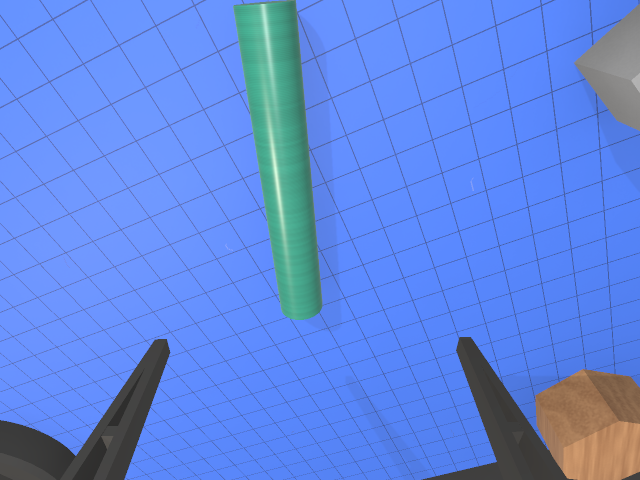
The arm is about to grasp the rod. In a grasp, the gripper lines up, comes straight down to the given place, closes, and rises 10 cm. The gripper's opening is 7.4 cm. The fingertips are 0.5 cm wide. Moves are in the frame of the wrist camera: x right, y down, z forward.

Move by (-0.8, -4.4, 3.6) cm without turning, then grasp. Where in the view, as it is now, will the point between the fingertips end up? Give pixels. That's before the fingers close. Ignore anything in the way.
(291, 190)

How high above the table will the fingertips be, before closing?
1.8 cm

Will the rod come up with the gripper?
No.
